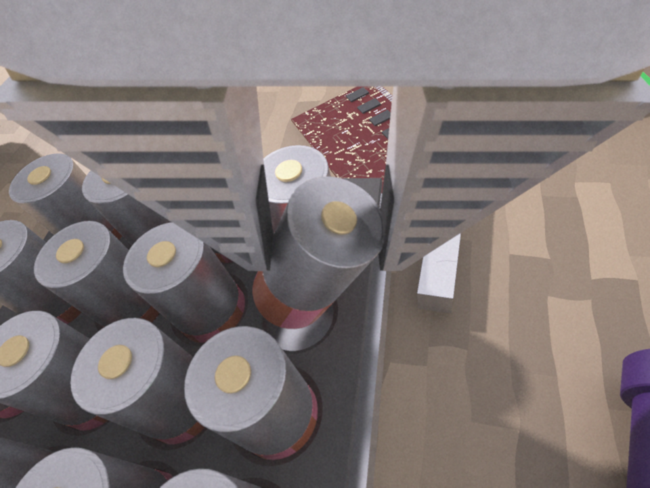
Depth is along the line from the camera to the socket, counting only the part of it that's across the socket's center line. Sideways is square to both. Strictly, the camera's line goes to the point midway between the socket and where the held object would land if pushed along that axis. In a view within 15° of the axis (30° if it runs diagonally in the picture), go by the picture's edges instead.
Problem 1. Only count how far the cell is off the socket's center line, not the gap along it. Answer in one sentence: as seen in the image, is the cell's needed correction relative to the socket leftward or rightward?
Its needed correction is leftward.
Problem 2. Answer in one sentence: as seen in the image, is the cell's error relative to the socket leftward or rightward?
Its error is rightward.
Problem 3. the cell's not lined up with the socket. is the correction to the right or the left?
to the left
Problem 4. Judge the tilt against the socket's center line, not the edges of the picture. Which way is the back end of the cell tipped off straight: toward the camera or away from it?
The back end is tipped toward the camera.
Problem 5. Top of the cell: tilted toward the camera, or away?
Toward
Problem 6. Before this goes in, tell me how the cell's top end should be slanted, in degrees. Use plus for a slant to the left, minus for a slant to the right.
+22°
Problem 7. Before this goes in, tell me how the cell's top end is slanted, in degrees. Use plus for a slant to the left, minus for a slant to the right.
-22°
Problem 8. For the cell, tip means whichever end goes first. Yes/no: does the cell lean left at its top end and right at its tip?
no
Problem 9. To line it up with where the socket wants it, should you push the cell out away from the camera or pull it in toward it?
Pull in
